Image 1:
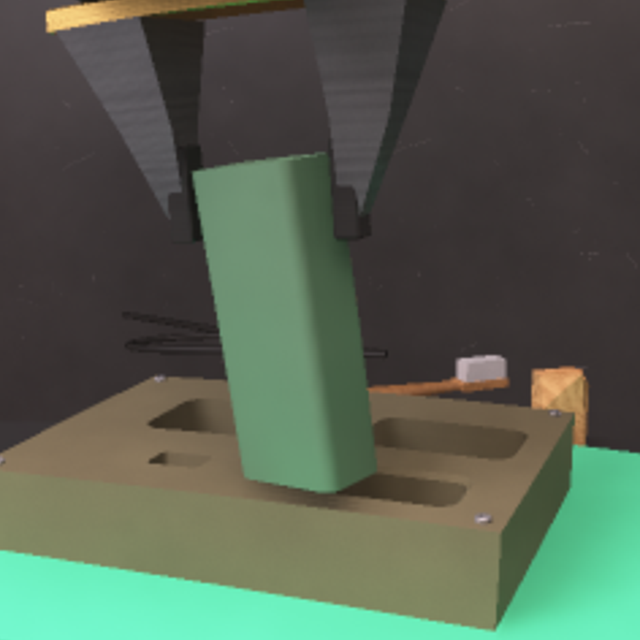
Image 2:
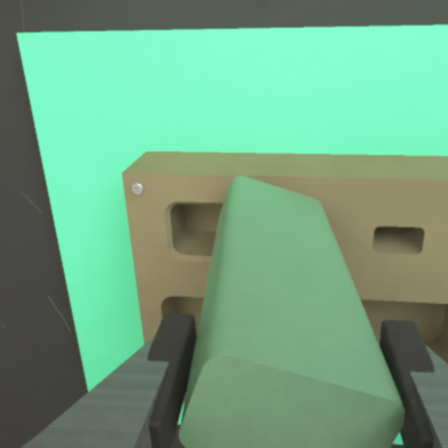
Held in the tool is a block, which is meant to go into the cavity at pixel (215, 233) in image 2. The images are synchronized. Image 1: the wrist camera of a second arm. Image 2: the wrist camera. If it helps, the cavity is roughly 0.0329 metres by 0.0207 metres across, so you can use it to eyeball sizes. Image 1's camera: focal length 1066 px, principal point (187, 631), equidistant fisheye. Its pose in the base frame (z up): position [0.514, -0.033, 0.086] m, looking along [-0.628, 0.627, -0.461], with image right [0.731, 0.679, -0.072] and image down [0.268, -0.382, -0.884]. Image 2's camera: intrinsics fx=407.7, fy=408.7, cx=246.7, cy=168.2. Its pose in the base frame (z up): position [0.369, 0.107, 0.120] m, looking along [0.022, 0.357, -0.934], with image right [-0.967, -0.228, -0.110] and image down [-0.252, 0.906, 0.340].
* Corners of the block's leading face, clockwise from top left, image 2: (233, 172), (325, 201), (304, 252), (216, 225)
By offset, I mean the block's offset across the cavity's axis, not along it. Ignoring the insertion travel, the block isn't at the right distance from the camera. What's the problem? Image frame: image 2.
It's too close to the camera.
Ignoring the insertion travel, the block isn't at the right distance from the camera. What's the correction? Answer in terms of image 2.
Move it farther from the camera.
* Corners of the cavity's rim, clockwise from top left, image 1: (322, 489), (351, 464), (471, 478), (449, 506)
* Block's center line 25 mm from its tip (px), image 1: (295, 375)
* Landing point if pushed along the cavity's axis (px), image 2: (270, 208)
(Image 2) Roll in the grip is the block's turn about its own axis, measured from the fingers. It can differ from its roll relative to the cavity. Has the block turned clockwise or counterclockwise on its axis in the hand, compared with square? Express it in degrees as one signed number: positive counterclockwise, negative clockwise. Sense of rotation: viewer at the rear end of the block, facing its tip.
-20
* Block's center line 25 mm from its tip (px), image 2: (273, 251)
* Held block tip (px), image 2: (270, 213)
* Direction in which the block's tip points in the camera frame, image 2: [0.01, -0.31, 0.95]
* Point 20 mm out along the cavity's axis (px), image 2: (203, 265)
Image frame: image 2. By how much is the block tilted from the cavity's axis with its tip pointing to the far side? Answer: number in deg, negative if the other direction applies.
3
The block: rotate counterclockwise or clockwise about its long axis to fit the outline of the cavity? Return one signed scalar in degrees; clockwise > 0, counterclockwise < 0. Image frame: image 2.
-19
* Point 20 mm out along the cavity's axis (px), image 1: (398, 407)
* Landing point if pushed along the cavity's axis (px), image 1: (310, 488)
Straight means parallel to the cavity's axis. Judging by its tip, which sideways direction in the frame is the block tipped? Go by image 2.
Left
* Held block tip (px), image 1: (309, 472)
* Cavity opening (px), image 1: (398, 484)
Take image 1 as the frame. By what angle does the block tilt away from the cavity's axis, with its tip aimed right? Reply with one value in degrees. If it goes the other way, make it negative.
6
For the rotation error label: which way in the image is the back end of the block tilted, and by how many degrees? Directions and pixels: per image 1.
Left, 6°
